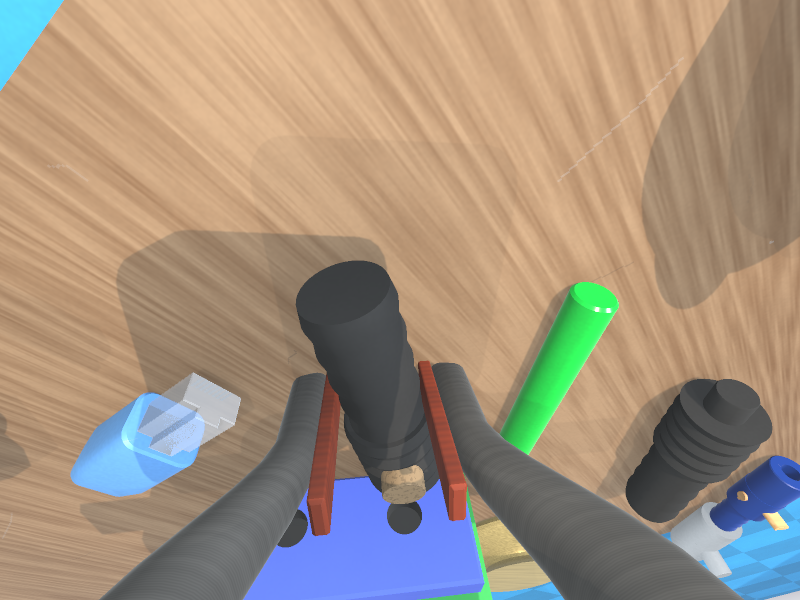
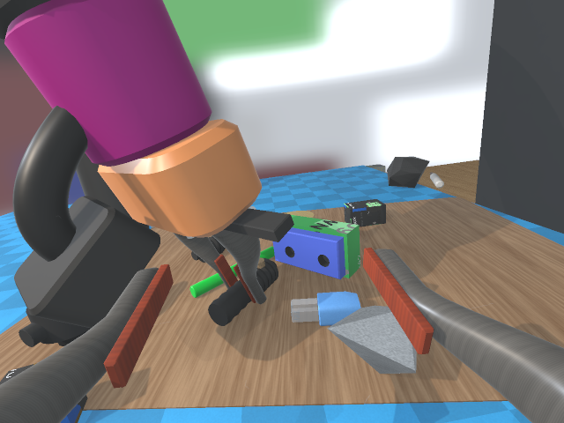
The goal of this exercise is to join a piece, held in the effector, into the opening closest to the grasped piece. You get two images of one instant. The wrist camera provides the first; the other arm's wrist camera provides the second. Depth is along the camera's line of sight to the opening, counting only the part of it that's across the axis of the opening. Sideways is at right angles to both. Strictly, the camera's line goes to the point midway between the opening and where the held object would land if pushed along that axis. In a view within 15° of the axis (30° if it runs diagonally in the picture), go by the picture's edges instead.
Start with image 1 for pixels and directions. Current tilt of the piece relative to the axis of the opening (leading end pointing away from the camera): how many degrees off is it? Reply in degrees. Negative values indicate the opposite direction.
1

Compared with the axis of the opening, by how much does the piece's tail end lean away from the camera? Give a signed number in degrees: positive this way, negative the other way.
-1

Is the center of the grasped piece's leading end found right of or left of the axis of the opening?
Right

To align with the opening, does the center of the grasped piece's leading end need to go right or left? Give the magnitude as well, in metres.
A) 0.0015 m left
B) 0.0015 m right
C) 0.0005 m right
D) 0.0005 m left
A

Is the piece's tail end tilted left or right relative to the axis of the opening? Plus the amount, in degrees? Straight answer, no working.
Left, 10°

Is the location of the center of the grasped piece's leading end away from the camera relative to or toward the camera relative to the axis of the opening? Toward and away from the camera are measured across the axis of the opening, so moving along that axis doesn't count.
Away

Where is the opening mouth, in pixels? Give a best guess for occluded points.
(404, 515)

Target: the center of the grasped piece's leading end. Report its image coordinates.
(410, 469)

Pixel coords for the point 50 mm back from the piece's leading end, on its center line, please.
(356, 326)

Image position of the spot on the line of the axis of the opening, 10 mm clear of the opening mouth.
(404, 498)

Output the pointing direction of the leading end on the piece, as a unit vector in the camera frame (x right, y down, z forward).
[0.19, 0.73, 0.65]

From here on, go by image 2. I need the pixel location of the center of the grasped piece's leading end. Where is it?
(272, 265)

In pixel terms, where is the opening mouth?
(289, 252)

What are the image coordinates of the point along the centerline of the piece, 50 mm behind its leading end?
(226, 306)

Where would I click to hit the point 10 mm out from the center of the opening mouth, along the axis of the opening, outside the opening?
(281, 257)

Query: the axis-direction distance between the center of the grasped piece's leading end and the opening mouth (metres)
0.0190 m

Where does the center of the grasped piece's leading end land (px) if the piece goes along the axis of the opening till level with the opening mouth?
(288, 254)

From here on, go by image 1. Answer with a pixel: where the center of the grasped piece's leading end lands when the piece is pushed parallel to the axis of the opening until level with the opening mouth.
(409, 503)

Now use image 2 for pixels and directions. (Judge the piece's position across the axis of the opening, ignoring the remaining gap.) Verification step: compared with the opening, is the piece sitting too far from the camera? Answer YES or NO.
YES
